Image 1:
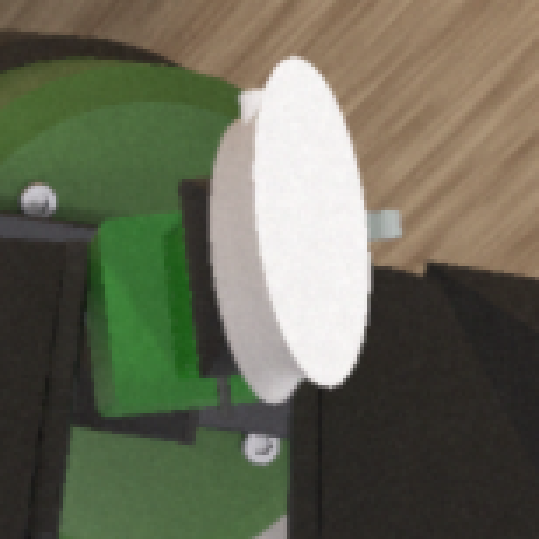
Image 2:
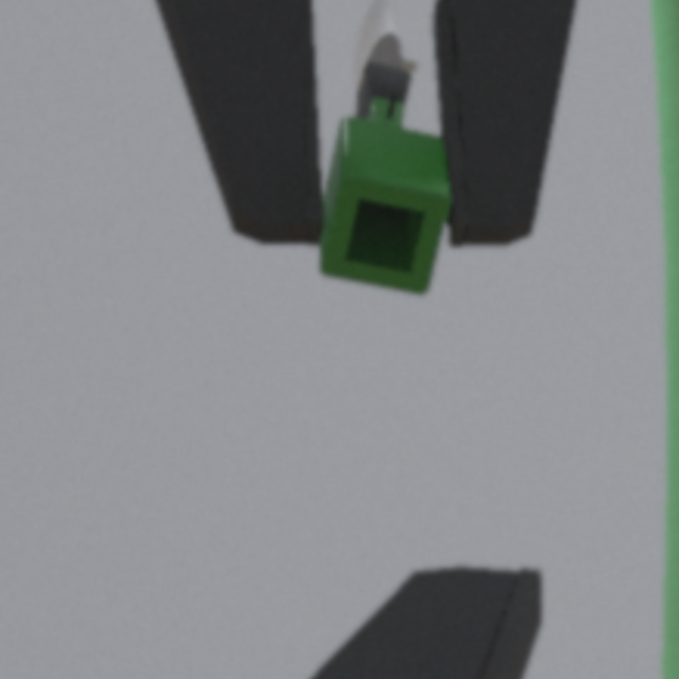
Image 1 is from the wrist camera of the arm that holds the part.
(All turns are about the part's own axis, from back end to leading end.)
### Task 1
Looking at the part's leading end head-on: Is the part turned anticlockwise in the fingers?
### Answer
No
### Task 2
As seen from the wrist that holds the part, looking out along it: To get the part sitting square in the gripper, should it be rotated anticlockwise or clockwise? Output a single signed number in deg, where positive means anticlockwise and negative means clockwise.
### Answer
-10
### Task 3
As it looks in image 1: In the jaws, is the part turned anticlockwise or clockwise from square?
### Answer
Anticlockwise
